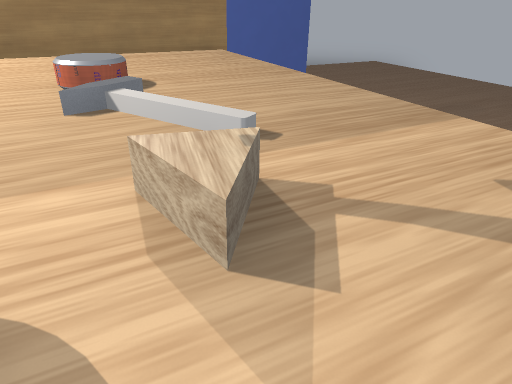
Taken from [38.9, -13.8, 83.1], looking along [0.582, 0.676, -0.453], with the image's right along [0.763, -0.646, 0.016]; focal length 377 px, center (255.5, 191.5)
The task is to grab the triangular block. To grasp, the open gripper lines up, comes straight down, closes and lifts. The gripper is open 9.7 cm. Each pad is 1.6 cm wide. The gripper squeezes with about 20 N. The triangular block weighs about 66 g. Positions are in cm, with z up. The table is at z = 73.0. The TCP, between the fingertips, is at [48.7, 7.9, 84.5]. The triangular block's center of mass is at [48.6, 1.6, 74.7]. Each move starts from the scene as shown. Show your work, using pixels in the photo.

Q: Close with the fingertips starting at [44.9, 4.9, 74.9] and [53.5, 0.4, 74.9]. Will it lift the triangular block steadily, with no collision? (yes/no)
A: Open fingertips: [110, 171] and [287, 159]
Their height above the table: 1.9 cm
Way in: clear.
The fingers overlap it by 1.4 cm from their tips.
Width at the pads: 6.7 cm
Once gripped, the pads press on it about 25° from head-on.
Weight: about 66 g
Center of mass: [205, 178], 1.2 cm horizontally from the middle of where it's gripped
The pads can hold that.
Answer: yes

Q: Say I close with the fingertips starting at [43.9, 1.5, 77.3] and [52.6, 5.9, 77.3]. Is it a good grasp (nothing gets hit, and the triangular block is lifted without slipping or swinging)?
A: Open fingertips: [110, 151] and [218, 102]
Their height above the table: 4.3 cm
Way in: clear.
Between the pads: nothing. They close 0.9 cm short of it.
Answer: No.

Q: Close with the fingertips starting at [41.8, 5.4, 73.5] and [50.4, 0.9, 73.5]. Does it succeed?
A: Open fingertips: [51, 209] and [240, 193]
Their height above the table: 0.5 cm
Way in: a finger hits the triangular block at [243, 149].
Answer: No.

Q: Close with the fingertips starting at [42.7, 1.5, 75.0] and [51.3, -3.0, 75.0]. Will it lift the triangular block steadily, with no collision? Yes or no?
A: Open fingertips: [90, 208] and [304, 189]
Their height above the table: 2.0 cm
Way in: clear.
The fingers overlap it by 1.4 cm from their tips.
Width at the pads: 3.1 cm
Once gripped, the pads press on it about 25° from head-on.
Weight: about 66 g
Center of mass: [205, 178], 2.8 cm horizontally from the middle of where it's gripped
The pads can hold that.
Answer: Yes

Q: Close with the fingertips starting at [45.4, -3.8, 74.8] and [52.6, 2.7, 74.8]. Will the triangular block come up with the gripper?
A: Open fingertips: [211, 244] and [250, 153]
Their height above the table: 1.8 cm
Way in: a finger hits the triangular block at [241, 128].
Answer: No.
